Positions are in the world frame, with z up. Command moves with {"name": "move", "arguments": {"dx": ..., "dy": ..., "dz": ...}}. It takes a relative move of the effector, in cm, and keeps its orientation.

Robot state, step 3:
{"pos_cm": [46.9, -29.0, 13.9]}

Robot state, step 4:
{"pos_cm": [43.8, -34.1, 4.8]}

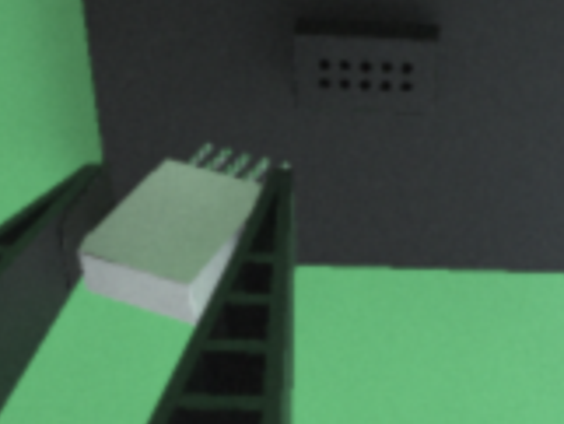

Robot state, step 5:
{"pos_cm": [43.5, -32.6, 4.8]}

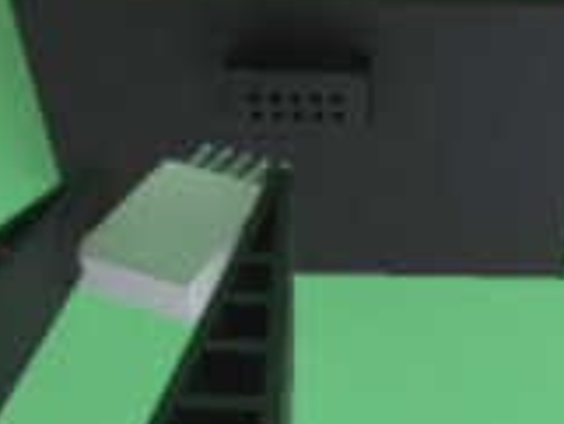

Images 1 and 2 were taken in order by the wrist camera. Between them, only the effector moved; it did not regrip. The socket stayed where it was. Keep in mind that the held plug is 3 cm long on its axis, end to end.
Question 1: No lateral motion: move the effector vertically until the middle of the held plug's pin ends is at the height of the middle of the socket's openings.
{"name": "move", "arguments": {"dx": 0.0, "dy": 0.0, "dz": -1.4}}
